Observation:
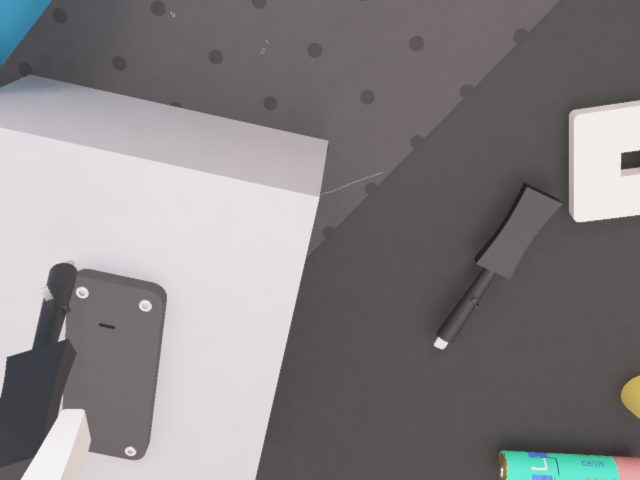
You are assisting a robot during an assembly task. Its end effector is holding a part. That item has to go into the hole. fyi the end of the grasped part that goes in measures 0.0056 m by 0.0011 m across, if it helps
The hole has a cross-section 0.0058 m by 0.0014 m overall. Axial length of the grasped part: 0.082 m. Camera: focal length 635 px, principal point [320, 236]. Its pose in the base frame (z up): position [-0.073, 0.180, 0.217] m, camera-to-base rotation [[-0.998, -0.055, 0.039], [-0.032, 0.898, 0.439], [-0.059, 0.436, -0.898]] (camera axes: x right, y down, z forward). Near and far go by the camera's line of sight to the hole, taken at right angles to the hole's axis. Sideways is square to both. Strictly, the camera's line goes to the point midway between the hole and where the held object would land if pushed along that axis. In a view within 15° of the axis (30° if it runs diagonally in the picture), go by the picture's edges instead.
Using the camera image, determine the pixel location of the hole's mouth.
[106, 326]

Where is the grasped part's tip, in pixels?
[66, 262]

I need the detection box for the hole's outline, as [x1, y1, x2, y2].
[98, 322, 115, 329]

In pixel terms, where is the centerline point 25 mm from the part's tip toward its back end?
[53, 310]

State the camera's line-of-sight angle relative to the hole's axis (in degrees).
40

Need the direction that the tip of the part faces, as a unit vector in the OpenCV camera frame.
[-0.20, -0.50, 0.84]

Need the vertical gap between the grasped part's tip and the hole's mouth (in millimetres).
5

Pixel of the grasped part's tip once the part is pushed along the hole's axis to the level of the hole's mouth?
[72, 255]

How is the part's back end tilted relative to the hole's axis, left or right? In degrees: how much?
15° right

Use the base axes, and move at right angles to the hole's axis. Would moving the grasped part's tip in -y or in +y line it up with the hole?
+y

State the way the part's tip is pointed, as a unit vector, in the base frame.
[0.26, -0.07, -0.96]

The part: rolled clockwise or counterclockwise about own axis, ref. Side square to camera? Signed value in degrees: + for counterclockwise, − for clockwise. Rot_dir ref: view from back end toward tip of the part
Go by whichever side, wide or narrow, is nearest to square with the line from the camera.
+35

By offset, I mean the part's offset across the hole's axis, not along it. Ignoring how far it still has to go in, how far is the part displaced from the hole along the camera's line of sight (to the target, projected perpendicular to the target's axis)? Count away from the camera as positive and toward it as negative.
-17 mm

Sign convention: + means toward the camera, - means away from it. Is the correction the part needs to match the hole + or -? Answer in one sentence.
The correction is -.

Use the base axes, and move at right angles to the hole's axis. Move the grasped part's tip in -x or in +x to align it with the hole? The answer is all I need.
-x

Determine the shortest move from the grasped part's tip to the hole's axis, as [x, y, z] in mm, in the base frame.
[-8.1, 26.7, 0.0]

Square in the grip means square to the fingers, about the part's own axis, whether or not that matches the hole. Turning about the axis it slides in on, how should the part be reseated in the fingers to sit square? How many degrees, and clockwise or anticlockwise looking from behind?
12 degrees clockwise

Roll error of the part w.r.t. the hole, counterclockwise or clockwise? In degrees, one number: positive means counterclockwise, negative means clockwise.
+25

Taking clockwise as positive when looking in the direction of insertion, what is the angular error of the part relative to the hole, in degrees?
-25°

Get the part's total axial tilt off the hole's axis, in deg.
16
